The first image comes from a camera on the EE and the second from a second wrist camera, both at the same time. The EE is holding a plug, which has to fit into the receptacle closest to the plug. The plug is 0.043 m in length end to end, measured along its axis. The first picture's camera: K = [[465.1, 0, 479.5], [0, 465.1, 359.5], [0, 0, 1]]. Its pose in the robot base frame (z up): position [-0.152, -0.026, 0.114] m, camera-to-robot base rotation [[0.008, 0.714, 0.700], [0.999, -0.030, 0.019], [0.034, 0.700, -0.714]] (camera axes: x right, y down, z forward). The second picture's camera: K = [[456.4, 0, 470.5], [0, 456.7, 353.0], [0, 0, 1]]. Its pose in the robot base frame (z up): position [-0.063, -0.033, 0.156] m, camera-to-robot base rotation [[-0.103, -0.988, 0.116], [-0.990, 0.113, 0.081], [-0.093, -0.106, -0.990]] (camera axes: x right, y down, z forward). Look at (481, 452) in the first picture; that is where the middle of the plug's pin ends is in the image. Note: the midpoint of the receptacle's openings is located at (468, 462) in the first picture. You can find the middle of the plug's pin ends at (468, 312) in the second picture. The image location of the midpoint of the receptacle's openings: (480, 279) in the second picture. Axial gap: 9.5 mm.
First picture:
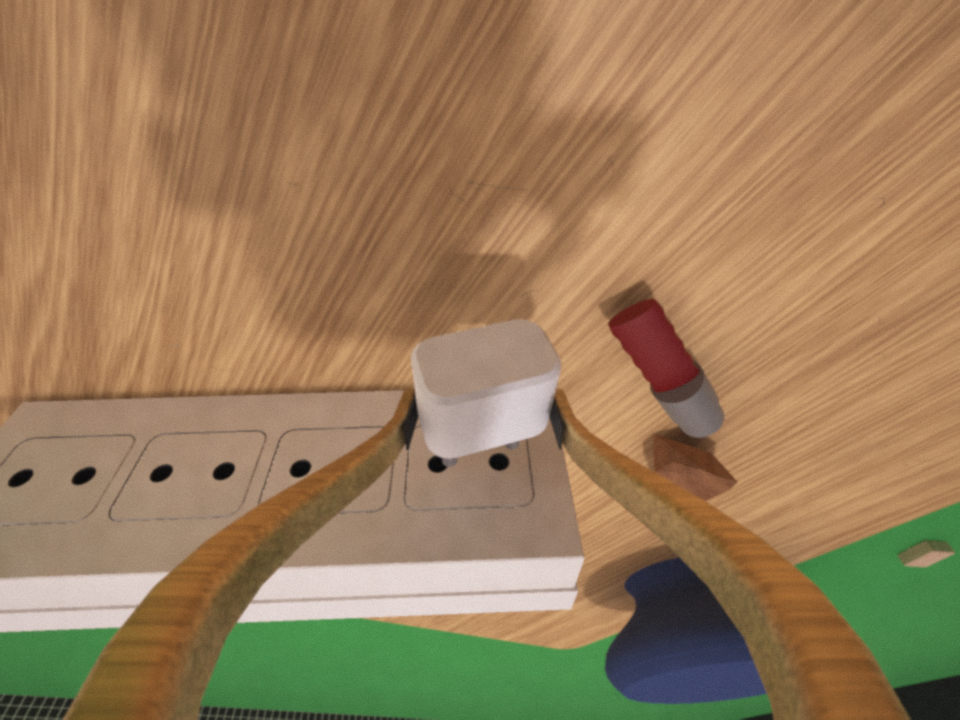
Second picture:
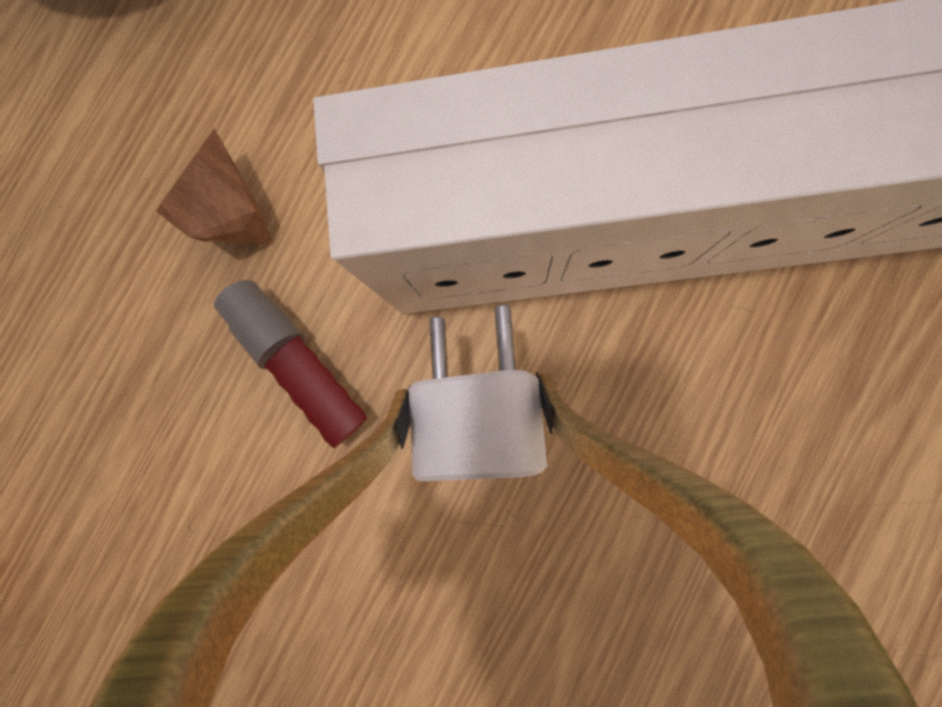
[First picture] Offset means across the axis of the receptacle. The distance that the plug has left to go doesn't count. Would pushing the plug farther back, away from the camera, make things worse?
No

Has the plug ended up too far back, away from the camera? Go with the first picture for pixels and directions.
No

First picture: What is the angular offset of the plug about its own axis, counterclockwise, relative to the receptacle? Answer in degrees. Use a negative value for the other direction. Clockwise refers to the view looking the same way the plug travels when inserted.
+16.0

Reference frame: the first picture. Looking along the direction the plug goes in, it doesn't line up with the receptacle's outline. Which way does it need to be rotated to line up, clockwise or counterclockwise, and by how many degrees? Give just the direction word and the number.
clockwise 16.0

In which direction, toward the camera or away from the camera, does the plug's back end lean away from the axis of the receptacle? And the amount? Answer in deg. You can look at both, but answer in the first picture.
toward, 4.6°

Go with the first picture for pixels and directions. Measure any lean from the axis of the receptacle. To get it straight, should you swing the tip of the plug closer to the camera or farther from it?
closer

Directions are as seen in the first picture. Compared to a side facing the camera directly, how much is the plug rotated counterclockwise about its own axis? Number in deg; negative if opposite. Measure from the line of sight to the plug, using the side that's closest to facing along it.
+20.6

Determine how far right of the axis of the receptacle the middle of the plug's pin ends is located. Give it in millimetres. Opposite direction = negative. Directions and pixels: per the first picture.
+3.9

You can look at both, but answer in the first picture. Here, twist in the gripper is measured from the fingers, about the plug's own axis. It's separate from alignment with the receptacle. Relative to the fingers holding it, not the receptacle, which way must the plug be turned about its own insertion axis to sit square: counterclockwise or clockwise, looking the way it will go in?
Clockwise
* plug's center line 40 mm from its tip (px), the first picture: (485, 363)
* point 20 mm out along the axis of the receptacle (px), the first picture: (466, 422)
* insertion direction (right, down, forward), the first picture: [0.01, 0.71, 0.70]
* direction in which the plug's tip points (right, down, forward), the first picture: [-0.02, 0.66, 0.75]
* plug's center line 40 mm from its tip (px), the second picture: (479, 464)
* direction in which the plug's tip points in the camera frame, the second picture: [-0.07, -0.98, 0.19]
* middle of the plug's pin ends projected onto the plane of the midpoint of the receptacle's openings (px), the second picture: (465, 278)
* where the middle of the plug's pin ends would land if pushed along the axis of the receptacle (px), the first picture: (481, 470)

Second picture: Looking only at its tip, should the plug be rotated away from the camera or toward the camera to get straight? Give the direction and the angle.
Toward the camera, 4.5°
